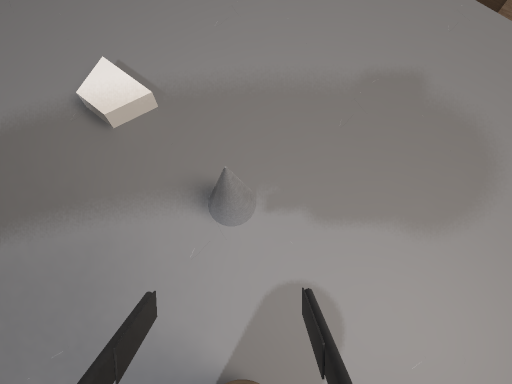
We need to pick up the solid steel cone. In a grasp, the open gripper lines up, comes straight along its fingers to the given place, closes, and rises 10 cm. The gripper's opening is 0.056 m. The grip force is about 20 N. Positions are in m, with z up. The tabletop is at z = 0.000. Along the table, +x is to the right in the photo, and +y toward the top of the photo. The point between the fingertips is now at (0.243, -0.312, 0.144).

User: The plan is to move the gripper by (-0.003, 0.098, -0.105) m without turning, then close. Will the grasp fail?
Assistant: No.

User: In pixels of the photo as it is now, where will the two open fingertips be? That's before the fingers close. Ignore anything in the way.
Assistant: (204, 185) and (274, 183)

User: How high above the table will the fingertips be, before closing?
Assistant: 0.039 m

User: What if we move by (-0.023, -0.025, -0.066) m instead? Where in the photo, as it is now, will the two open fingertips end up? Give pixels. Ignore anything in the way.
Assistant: (143, 363) and (246, 361)

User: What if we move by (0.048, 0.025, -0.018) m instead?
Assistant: (277, 251) and (397, 248)

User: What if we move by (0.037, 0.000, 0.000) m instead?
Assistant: (251, 303) and (396, 300)

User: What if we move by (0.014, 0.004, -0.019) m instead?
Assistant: (200, 298) and (326, 296)
